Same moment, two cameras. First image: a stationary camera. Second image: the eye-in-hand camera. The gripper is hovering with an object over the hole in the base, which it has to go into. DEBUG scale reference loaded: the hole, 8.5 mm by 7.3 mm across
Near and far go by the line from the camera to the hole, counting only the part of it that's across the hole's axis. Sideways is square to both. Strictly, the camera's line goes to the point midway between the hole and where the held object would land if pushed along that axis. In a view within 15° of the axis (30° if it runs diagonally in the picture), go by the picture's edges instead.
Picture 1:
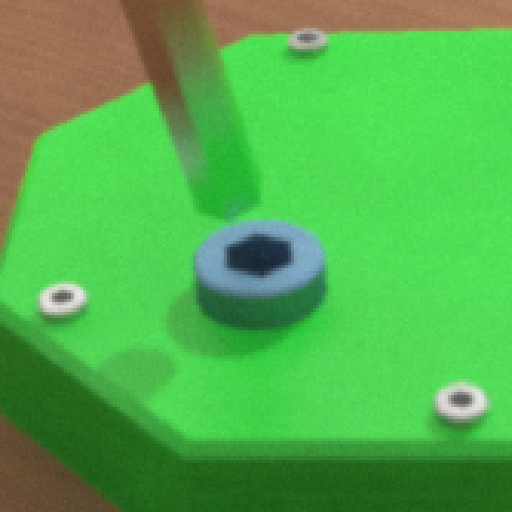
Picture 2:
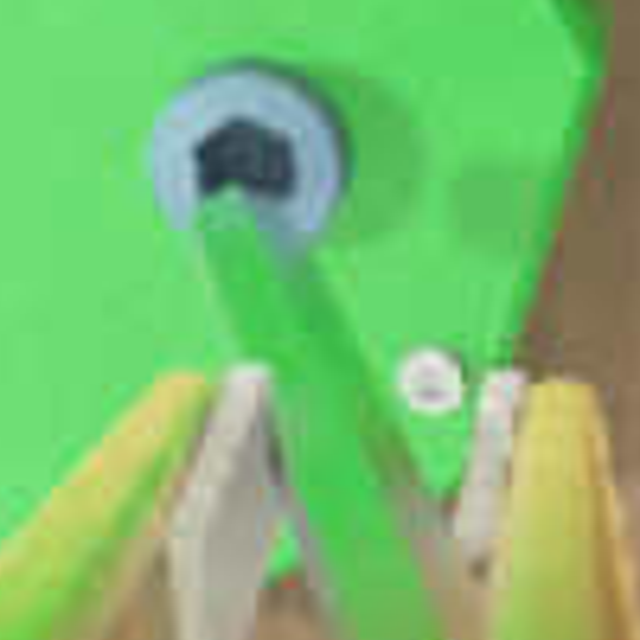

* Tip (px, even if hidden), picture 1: (230, 197)
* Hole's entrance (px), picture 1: (258, 255)
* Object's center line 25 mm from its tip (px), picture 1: (171, 29)
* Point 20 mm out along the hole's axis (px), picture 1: (246, 94)
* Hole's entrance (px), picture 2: (245, 169)
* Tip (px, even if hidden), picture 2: (238, 233)
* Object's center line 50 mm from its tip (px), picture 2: (359, 510)
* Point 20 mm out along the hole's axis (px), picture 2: (194, 253)
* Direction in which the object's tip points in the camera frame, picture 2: [-0.31, -0.35, 0.89]
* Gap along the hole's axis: 7 mm
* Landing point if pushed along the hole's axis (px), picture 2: (254, 205)
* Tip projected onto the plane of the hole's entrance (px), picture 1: (235, 251)
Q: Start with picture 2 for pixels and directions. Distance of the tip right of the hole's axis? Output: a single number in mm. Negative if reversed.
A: 2
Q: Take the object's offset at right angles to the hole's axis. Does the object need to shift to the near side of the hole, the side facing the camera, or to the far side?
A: near
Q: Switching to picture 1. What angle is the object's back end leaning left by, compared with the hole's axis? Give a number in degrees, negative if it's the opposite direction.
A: 10
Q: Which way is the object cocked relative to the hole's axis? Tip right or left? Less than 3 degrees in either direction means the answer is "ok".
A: Right
